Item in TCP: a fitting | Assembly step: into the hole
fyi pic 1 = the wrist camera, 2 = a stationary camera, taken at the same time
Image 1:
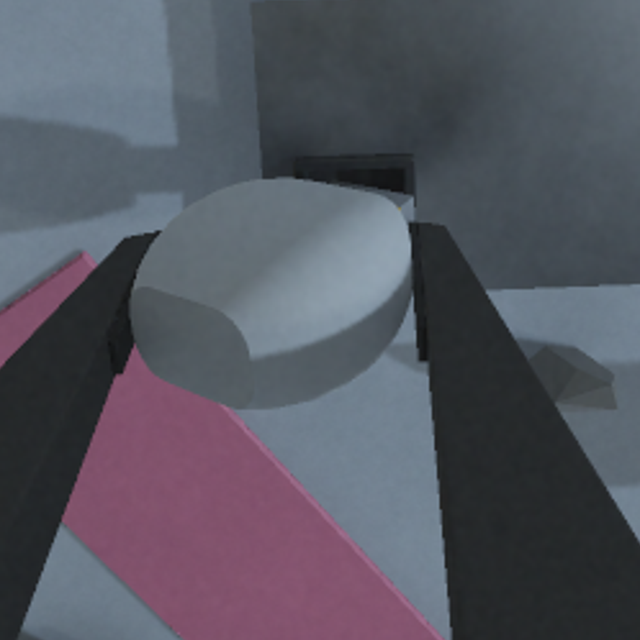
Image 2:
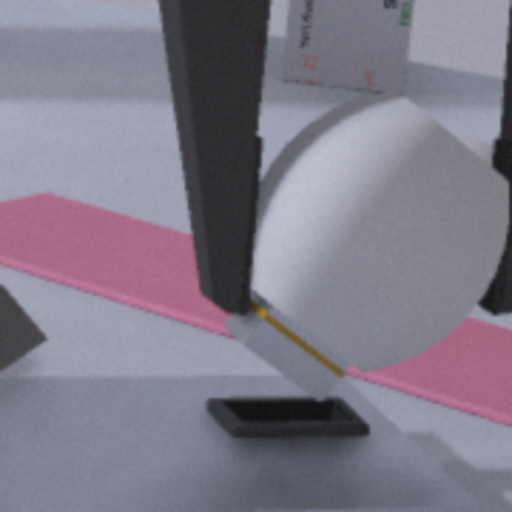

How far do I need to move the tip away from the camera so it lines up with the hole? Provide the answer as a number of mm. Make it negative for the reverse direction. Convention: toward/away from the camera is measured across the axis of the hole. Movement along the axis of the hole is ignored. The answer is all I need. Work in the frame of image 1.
1
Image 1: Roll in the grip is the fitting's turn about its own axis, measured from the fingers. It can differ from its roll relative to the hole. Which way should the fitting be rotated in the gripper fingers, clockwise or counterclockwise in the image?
Clockwise
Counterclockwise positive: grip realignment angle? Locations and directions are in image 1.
-4°
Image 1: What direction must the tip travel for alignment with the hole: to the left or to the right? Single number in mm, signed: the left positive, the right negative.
3
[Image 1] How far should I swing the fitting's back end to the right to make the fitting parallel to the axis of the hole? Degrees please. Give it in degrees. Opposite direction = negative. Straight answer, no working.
35
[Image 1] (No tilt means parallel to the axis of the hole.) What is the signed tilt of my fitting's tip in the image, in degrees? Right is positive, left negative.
35°
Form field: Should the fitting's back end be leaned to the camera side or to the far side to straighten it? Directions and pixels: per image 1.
The back end should be leaned 3° to the camera side.
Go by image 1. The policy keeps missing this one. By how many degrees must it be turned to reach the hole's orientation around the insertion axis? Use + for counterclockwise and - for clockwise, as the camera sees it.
-4°
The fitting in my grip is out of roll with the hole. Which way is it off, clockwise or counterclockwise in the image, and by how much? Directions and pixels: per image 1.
Counterclockwise, by 4°.
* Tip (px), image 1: (375,209)
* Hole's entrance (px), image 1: (355,194)
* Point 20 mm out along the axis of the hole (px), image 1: (352,255)
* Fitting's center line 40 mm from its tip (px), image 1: (191,344)
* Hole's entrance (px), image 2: (288,410)
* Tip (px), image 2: (271,364)
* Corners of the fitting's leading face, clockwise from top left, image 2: (224,327), (298,383), (319,401), (244,346)
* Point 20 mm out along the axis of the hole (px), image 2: (304,274)
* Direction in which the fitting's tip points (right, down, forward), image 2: [-0.62, 0.78, -0.07]
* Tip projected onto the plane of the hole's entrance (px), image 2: (266,412)
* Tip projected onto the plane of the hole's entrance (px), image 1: (375,190)
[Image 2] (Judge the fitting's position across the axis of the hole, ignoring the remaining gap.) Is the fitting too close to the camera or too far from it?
Too close
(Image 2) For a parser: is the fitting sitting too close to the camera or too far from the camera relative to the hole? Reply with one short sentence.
It is too close to the camera.
